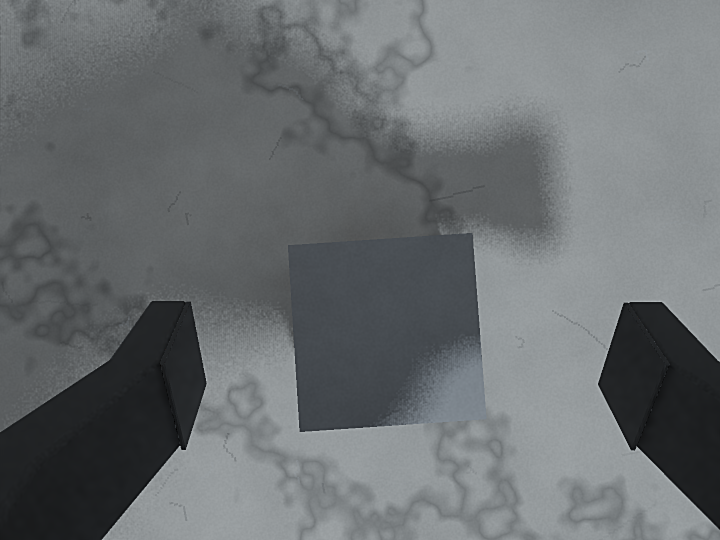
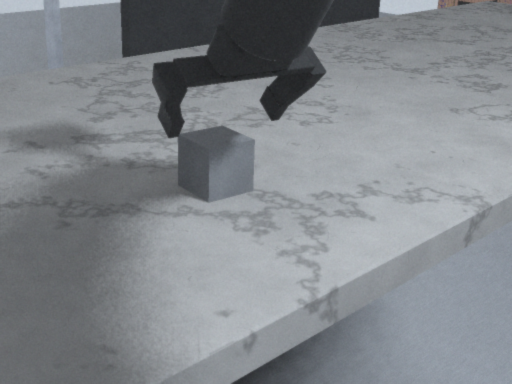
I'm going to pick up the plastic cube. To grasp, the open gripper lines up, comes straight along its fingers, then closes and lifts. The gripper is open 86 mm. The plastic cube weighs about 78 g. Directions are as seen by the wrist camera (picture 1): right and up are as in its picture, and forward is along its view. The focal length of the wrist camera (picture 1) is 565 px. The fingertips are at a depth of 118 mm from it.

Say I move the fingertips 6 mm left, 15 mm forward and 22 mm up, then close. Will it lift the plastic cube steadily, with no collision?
Yes.

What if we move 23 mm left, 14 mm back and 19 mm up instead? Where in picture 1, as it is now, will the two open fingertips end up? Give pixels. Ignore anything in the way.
(53, 250) and (517, 252)

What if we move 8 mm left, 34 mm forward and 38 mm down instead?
(205, 470) and (524, 470)

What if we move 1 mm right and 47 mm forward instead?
(249, 321) and (543, 322)
